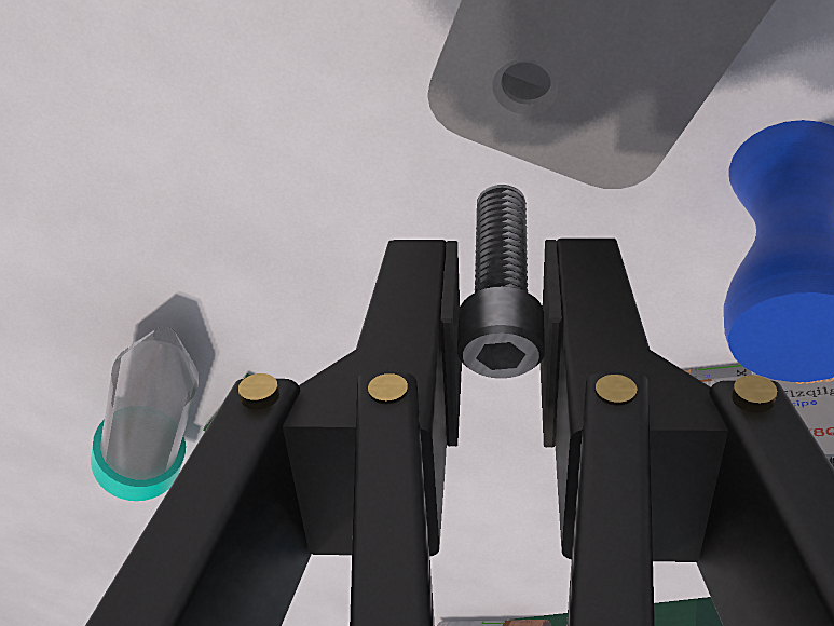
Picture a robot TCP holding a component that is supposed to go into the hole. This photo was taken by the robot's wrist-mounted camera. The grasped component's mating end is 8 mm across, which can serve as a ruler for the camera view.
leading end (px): (501, 201)
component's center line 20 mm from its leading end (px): (500, 297)
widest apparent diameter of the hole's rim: 50 px
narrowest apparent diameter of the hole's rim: 42 px
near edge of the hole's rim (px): (529, 67)
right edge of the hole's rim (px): (549, 92)
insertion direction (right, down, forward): [0.20, -0.79, 0.58]
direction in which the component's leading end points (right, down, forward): [0.06, -0.81, 0.58]
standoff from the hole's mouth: 30 mm
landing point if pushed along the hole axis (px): (524, 86)
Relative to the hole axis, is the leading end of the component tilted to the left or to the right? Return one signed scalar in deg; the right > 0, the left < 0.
-8
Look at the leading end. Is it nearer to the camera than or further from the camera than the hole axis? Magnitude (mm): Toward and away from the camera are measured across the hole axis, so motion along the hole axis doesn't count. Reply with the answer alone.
0 mm
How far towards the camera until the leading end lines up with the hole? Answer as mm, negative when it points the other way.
0
